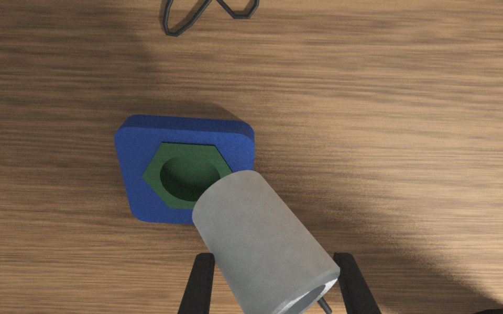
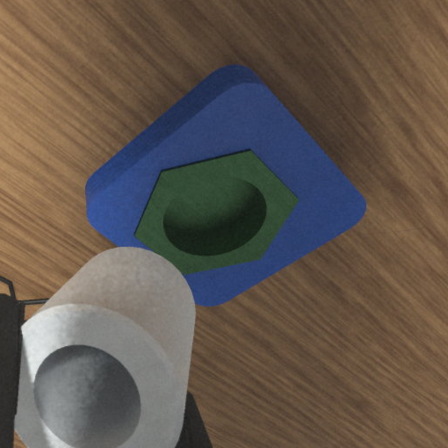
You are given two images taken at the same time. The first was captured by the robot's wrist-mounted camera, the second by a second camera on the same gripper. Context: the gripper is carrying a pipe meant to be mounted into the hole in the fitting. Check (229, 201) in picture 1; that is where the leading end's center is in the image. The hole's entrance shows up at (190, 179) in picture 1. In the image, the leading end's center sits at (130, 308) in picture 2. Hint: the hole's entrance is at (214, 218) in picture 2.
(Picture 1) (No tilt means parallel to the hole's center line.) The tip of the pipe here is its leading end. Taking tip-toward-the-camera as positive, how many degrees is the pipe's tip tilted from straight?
3 degrees
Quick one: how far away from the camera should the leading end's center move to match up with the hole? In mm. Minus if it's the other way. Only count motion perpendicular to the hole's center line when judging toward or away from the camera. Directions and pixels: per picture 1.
30.2
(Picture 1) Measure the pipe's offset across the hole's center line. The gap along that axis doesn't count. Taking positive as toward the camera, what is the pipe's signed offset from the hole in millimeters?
+30.2 mm
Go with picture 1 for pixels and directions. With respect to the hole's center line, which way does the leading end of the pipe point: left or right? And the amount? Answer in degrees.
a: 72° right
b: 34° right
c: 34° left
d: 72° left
c
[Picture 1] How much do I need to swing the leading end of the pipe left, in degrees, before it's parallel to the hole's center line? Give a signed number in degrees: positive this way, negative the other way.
-34
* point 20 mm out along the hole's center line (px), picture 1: (184, 200)
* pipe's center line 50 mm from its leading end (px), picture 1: (292, 291)
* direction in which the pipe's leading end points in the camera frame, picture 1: [-0.53, -0.61, 0.58]
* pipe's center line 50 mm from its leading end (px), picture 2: (91, 385)
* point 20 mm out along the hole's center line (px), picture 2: (228, 253)
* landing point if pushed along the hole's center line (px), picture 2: (117, 217)
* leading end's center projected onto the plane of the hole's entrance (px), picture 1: (234, 149)
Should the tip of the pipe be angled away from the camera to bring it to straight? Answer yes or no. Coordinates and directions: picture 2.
no
